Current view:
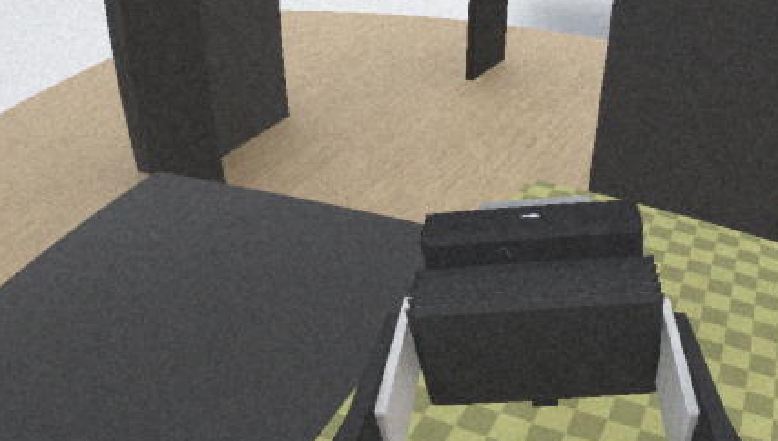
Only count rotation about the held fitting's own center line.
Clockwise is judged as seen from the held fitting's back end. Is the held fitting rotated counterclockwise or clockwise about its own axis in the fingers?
Counterclockwise

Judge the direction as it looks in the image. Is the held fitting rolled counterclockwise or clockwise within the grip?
Counterclockwise

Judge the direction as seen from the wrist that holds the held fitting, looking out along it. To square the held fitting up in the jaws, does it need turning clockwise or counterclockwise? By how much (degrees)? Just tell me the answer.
4 degrees clockwise

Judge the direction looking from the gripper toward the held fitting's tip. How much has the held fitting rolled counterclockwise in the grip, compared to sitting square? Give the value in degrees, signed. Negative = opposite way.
4
